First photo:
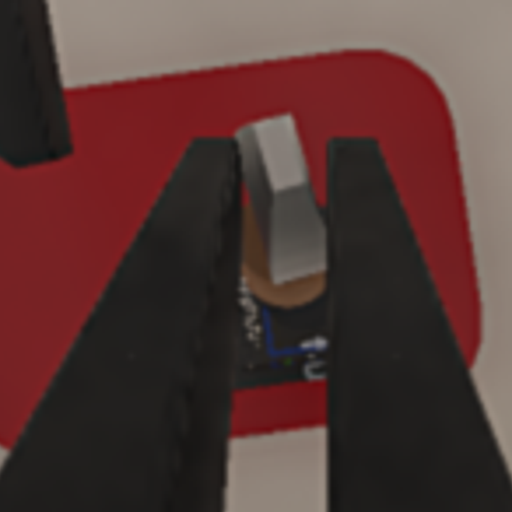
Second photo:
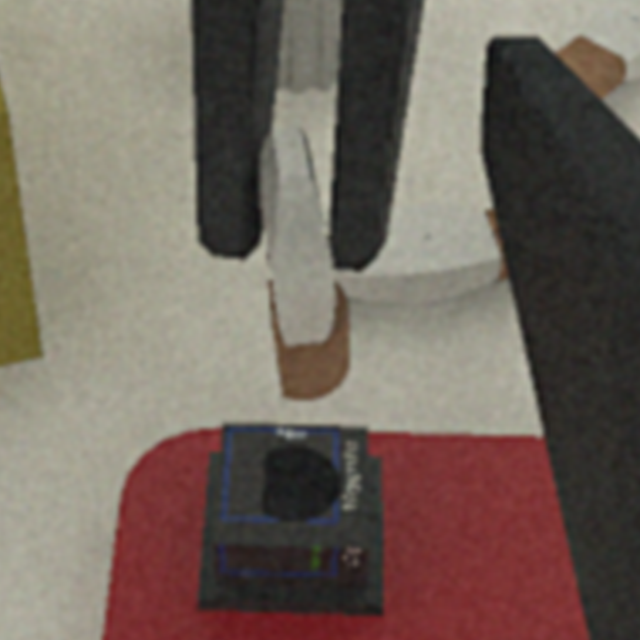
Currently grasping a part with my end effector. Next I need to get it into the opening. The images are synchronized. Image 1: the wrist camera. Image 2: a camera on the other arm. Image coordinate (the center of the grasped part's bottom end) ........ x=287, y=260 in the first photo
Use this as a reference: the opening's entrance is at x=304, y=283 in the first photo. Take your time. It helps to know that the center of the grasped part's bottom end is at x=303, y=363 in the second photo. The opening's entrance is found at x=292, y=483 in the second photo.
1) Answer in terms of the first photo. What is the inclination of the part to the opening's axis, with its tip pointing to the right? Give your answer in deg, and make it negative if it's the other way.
-1.1
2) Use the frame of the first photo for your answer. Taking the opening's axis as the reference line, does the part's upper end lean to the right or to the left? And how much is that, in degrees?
1.1° right
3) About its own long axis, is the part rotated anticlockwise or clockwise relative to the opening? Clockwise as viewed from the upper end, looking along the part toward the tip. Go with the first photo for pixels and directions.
anticlockwise
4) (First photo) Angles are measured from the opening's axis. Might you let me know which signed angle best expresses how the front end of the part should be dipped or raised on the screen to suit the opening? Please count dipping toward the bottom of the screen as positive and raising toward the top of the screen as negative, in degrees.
-6.7°
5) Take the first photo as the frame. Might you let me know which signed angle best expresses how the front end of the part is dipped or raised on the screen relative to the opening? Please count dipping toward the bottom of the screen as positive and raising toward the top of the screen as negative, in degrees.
+6.7°
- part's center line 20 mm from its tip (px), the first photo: x=283, y=206
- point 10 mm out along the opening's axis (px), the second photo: x=292, y=428
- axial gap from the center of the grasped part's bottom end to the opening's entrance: 20.9 mm
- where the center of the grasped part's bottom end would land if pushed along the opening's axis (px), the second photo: x=303, y=481
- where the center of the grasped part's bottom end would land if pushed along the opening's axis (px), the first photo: x=294, y=287
